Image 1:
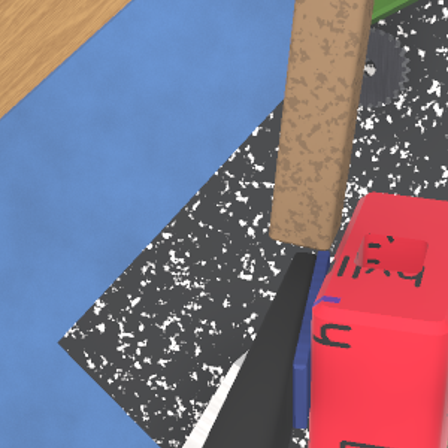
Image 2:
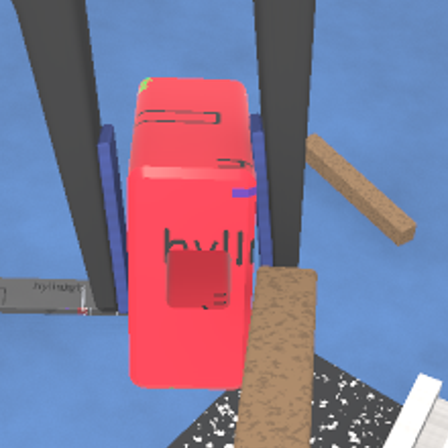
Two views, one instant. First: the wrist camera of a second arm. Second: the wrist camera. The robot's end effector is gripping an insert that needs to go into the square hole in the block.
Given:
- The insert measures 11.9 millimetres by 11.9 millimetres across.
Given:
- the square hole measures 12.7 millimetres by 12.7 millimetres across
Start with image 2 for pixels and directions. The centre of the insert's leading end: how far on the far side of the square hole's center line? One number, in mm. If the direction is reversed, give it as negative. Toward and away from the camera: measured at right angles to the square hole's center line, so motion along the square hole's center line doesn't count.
3.8
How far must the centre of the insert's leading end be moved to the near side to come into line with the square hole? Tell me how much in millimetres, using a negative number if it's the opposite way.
3.8
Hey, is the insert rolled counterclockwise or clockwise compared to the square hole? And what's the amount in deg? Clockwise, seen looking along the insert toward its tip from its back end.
0°
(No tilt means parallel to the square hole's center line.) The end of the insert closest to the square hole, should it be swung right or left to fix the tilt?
It should be swung left.
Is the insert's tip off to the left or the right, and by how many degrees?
The right, 6°
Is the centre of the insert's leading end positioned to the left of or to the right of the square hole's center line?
right
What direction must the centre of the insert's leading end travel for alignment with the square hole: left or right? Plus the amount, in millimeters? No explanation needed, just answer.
17.1 mm left
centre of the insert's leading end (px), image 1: (305, 232)
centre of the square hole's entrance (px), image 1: (392, 252)
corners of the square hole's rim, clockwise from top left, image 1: (365, 232), (429, 241), (420, 274), (352, 265)
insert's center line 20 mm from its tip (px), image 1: (317, 139)
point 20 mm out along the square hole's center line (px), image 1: (398, 156)
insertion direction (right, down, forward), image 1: [-0.06, 0.89, 0.45]
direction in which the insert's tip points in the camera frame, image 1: [-0.16, 0.88, 0.46]
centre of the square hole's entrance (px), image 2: (198, 279)
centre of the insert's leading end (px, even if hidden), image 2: (286, 293)
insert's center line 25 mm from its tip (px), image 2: (280, 353)
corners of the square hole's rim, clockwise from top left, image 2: (166, 249), (231, 250), (230, 309), (165, 308)
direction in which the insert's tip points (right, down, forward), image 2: [0.03, -0.53, 0.85]
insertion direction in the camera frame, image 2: [-0.07, -0.53, 0.85]
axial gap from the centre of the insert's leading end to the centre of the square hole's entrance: 0.7 mm
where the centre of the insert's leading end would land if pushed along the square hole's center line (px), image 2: (285, 291)
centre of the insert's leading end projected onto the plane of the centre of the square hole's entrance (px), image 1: (305, 235)
